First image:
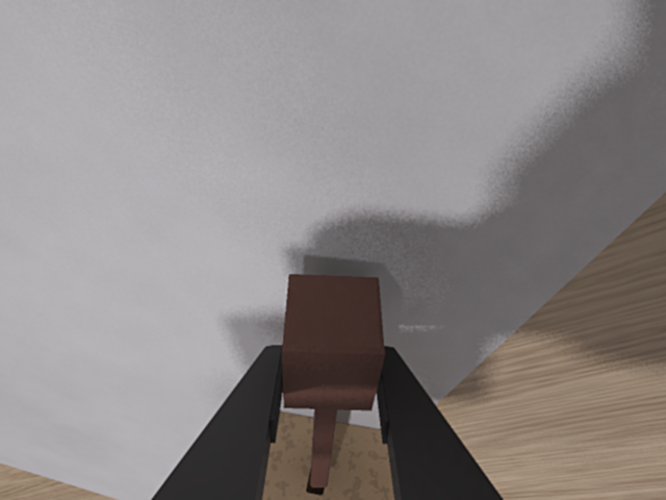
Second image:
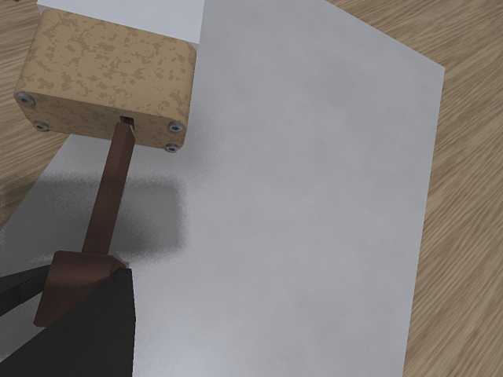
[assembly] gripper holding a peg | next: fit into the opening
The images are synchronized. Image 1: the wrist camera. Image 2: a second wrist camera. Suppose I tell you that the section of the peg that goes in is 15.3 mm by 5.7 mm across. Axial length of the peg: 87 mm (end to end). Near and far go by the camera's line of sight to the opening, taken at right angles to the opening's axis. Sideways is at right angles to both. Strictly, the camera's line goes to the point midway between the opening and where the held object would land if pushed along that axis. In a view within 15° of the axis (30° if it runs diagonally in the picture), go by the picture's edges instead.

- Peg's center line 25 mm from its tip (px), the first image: (322,432)
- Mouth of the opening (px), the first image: (318,470)
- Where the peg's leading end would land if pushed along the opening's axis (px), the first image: (319,467)
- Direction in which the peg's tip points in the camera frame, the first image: [-0.06, 0.70, 0.71]
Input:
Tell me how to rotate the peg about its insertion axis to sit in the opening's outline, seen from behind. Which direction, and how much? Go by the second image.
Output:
Clockwise, 10 degrees
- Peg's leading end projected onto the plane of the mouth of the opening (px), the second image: (127,126)
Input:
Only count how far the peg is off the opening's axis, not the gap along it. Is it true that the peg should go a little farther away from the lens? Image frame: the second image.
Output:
No
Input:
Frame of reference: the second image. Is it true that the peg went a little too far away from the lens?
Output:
Yes
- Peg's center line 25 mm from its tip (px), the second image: (114,179)
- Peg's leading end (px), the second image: (126,131)
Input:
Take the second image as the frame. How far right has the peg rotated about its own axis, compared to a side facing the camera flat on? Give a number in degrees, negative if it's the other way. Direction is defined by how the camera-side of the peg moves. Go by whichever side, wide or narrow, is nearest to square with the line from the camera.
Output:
-19
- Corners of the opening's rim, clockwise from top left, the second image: (119,115), (133,118), (134,134), (121,132)
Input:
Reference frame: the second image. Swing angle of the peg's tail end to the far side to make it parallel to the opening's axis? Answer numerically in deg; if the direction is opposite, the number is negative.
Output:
1
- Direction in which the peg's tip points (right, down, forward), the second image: [0.08, -0.92, 0.39]
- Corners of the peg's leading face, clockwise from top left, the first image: (312,442), (328,442), (327,487), (310,487)
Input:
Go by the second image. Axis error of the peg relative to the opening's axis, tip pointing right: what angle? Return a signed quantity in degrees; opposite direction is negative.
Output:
2
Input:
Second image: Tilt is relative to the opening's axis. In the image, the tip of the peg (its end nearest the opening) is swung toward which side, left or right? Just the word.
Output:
right
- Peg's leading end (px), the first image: (319,464)
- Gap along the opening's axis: 2.6 mm
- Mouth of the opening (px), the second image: (127,125)
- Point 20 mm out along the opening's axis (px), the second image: (119,163)
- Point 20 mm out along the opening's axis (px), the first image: (318,444)
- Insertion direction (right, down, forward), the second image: [0.04, -0.93, 0.36]
